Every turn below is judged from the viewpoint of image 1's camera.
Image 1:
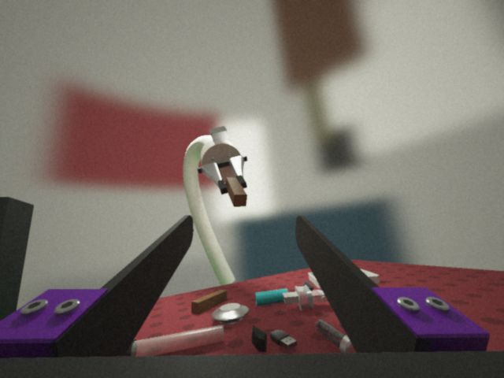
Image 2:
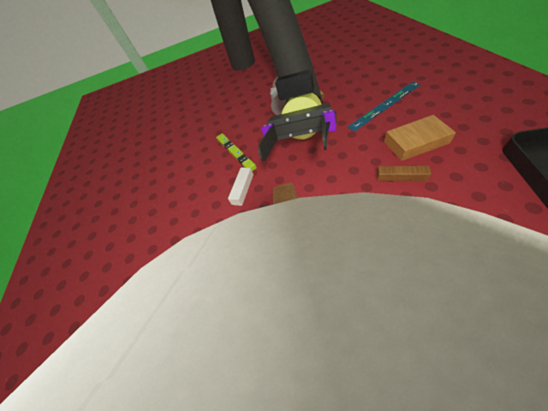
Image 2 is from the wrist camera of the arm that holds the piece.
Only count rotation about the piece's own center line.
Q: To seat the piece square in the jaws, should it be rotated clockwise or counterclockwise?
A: Counterclockwise
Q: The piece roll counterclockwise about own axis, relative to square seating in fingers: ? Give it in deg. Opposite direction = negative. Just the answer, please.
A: -17
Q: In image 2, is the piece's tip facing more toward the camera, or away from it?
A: Away
